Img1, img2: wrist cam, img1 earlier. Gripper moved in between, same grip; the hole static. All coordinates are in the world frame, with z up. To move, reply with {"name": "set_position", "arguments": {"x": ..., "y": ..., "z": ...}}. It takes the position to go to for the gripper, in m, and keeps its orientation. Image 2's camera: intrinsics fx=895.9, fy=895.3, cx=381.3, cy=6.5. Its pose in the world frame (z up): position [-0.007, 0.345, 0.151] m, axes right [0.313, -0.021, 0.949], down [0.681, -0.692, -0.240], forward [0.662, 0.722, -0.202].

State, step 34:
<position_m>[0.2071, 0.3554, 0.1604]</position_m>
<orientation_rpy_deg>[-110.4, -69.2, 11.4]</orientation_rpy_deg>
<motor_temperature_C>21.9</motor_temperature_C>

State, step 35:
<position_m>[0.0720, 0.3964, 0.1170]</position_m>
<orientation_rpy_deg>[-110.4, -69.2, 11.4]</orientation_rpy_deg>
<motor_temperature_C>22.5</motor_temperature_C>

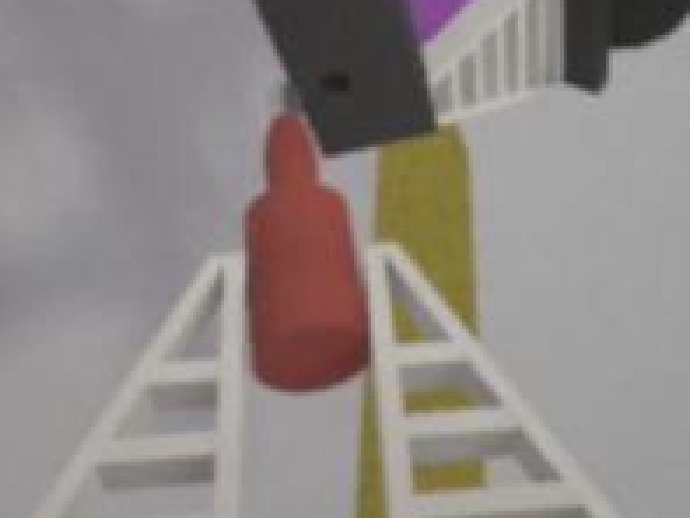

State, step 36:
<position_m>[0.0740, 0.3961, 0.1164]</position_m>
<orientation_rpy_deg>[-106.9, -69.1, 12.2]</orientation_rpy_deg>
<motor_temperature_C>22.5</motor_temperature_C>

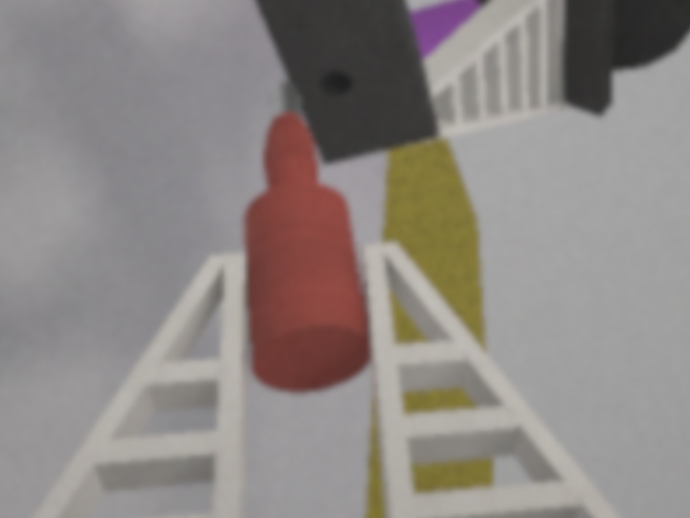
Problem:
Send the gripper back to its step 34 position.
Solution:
{"name": "set_position", "arguments": {"x": 0.2071, "y": 0.3554, "z": 0.1604}}

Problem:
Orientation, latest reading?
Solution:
[-106.9, -69.1, 12.2]

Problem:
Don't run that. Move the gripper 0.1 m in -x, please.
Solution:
{"name": "set_position", "arguments": {"x": -0.0260, "y": 0.3961, "z": 0.1164}}

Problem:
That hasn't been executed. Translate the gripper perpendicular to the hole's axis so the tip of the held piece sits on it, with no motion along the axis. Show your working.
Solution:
Now at [0.0740, 0.3961, 0.1164]
Move by [0.0026, 0.0006, 0.0066]
x: 0.0740 + 0.0026 = 0.0766
y: 0.3961 + 0.0006 = 0.3967
z: 0.1164 + 0.0066 = 0.1230
So: {"name": "set_position", "arguments": {"x": 0.0766, "y": 0.3967, "z": 0.1230}}
